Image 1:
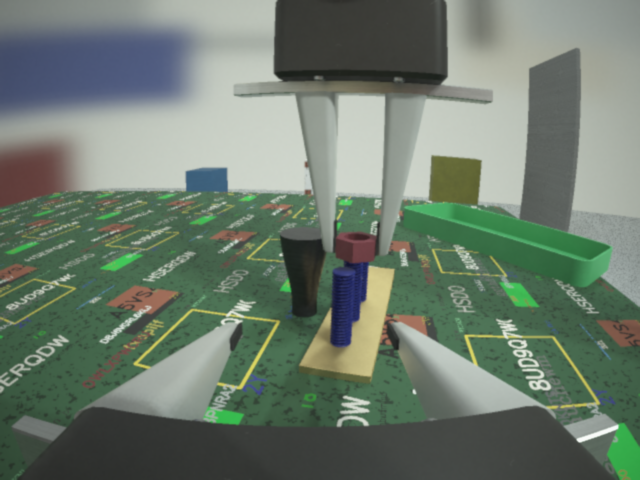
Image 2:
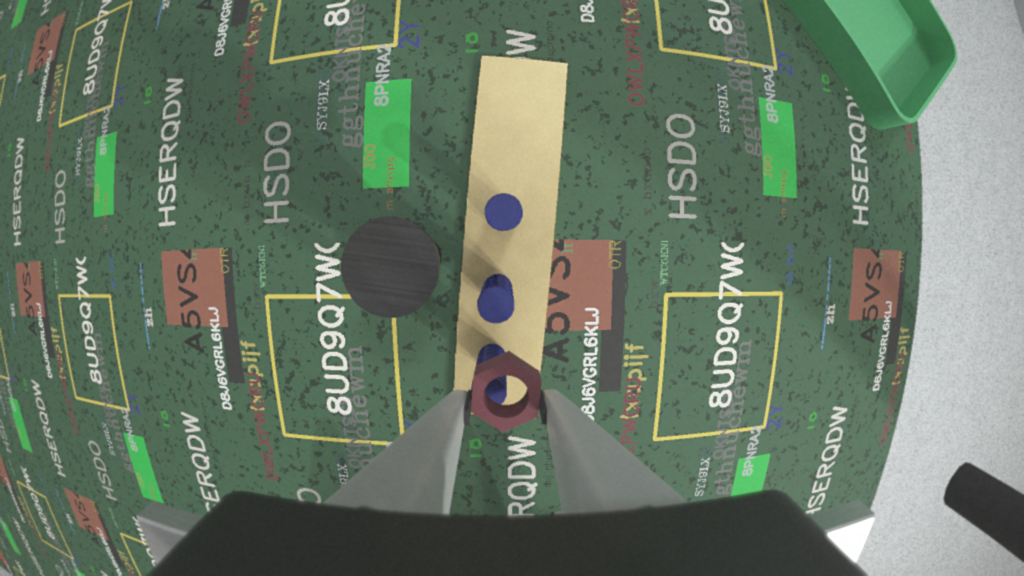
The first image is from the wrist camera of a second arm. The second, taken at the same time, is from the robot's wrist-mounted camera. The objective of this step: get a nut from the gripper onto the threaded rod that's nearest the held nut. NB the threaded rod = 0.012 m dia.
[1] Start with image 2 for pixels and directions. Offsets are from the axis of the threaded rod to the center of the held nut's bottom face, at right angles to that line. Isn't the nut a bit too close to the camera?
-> Yes
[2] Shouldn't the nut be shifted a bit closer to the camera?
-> No
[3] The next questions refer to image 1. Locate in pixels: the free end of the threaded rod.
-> [343, 270]
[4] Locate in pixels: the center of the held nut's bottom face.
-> [356, 256]
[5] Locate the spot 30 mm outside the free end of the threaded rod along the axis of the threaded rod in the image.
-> [346, 211]
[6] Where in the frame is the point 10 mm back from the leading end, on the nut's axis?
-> [357, 237]
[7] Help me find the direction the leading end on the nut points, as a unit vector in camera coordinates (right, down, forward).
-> [-0.02, 0.96, 0.28]
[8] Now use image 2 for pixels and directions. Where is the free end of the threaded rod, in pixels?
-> [488, 392]
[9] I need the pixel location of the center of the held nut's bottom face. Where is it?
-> [505, 385]
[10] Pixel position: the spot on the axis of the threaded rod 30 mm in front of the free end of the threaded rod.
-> [484, 433]
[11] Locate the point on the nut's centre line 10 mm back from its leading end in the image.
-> [506, 396]
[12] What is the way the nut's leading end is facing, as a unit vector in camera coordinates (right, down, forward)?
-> [-0.02, -0.13, 0.99]
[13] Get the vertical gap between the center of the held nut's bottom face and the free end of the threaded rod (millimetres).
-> 6.3 mm
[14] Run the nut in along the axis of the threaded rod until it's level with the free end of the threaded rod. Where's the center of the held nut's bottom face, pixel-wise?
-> [505, 378]
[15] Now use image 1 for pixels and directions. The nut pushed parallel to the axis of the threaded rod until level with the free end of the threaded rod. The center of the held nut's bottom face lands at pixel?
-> [355, 268]
